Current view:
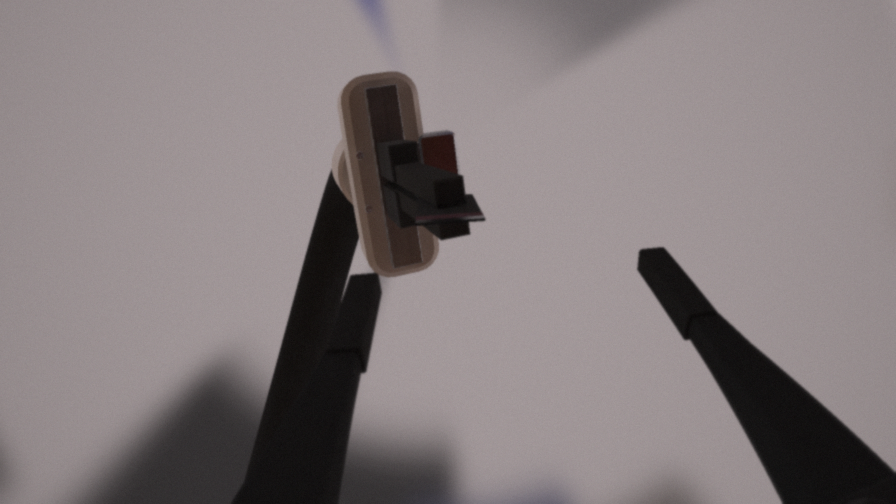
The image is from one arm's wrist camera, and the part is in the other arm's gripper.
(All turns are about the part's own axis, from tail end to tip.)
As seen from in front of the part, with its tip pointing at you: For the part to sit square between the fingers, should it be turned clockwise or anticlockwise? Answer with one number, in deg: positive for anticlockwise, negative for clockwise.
3.8

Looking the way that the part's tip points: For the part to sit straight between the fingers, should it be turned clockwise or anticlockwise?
clockwise
